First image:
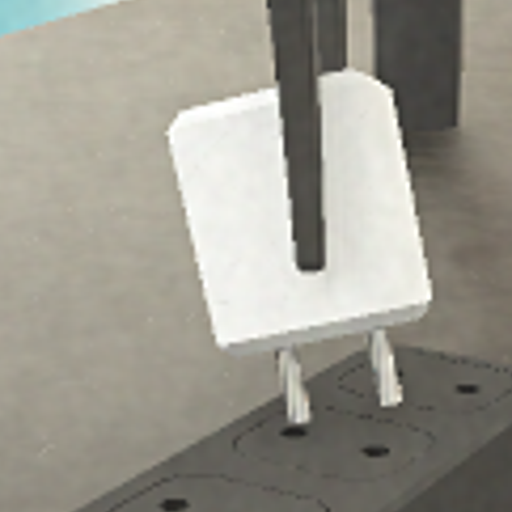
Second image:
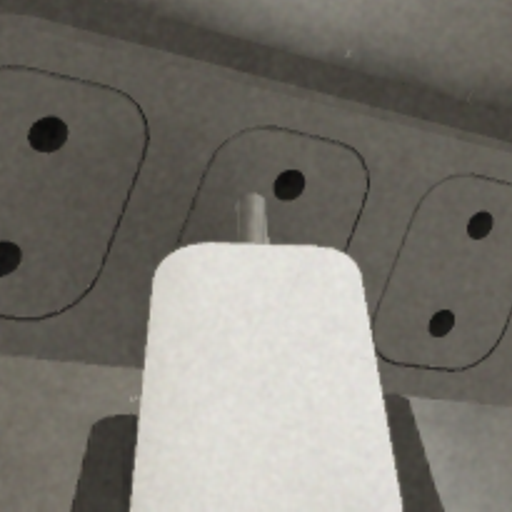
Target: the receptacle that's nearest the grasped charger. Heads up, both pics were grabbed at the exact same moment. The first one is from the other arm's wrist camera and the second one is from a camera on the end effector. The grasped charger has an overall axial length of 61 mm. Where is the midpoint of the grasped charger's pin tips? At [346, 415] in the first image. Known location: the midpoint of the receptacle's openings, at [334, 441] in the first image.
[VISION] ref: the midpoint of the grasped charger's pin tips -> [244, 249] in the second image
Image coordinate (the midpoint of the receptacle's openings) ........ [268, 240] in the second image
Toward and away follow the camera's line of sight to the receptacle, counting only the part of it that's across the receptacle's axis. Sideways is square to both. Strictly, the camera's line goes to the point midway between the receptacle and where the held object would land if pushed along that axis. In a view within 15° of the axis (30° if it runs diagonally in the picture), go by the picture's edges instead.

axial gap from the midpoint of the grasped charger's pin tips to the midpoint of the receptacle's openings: 4 mm
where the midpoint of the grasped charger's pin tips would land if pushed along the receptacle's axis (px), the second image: [237, 236]
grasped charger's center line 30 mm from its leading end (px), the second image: [249, 446]

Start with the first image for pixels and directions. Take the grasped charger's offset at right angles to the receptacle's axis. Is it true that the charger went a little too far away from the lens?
Yes

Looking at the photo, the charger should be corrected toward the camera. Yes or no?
Yes
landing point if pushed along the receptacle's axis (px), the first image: [346, 432]
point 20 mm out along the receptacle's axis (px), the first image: [331, 343]

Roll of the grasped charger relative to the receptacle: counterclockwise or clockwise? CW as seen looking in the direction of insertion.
counterclockwise

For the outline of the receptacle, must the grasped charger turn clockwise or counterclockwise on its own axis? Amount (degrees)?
clockwise, 18.0 degrees

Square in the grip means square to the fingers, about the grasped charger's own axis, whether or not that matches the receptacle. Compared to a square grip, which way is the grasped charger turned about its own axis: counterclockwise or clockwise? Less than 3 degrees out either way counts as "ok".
clockwise
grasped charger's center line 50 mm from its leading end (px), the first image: [290, 155]

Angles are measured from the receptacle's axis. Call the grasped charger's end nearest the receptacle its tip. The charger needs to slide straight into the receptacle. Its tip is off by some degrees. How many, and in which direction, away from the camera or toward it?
17.8 degrees, toward the camera.

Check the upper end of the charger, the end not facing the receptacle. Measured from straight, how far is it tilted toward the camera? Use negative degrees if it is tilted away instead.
-17.8°

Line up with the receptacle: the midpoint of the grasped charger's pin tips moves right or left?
left

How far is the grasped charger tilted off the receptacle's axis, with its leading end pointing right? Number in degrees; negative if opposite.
11.1
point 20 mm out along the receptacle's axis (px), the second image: [313, 318]

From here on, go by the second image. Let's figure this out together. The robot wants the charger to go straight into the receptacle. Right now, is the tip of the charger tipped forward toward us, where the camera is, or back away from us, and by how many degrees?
Forward toward us, 6.6 degrees.
